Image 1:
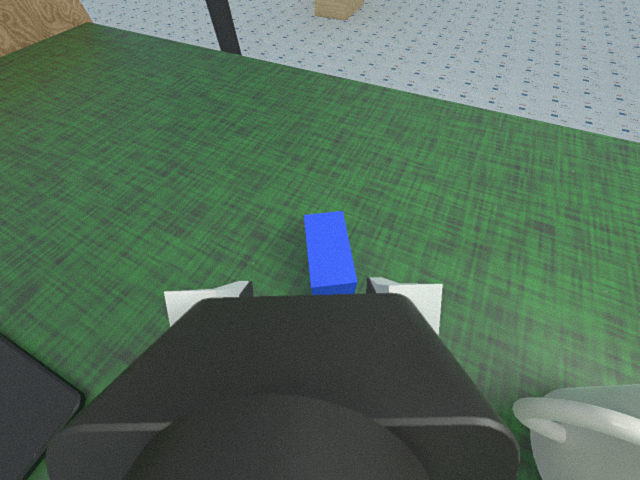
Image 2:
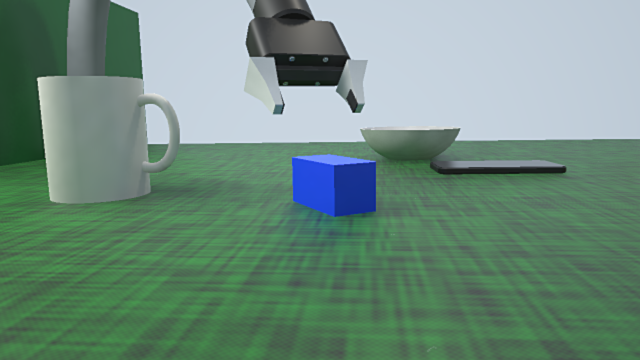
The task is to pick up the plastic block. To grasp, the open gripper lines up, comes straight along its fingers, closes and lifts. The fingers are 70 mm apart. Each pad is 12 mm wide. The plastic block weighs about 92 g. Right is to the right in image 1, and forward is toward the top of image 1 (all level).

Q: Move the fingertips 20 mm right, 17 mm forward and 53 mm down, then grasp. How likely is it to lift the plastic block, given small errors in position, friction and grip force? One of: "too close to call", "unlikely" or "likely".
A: too close to call
